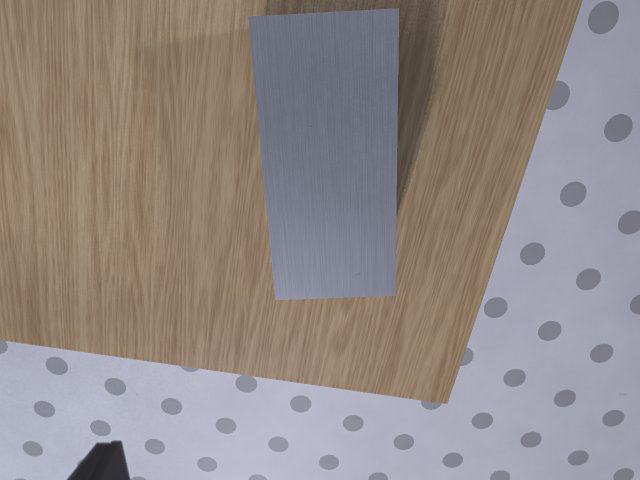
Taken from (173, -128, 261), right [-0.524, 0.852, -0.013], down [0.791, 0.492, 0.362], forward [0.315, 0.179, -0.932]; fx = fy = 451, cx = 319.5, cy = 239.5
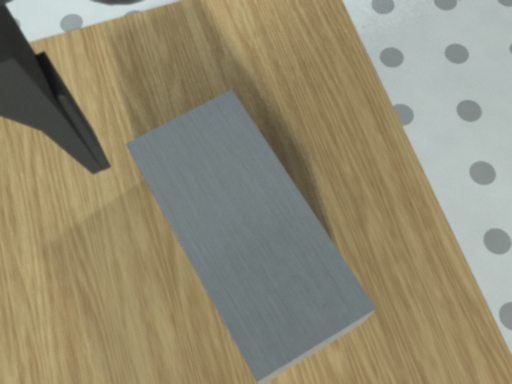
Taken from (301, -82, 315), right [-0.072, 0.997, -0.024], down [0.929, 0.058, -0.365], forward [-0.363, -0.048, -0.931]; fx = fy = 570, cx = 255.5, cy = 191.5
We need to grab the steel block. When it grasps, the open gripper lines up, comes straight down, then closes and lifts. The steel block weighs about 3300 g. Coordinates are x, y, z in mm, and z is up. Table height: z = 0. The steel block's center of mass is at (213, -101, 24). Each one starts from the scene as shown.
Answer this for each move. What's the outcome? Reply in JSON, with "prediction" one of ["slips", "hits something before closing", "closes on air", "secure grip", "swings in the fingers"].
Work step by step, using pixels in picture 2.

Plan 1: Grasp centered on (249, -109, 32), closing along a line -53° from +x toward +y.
Open fingertips: (142, 351) and (300, 250)
Their height above the table: 32 mm
Way in: a finger hits the steel block at (298, 232).
Answer: {"prediction": "hits something before closing"}

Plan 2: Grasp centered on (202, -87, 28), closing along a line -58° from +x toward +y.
Open fingertips: (195, 256) and (347, 177)
Their height above the table: 28 mm
Way in: a finger hits the steel block at (191, 256).
Answer: {"prediction": "hits something before closing"}
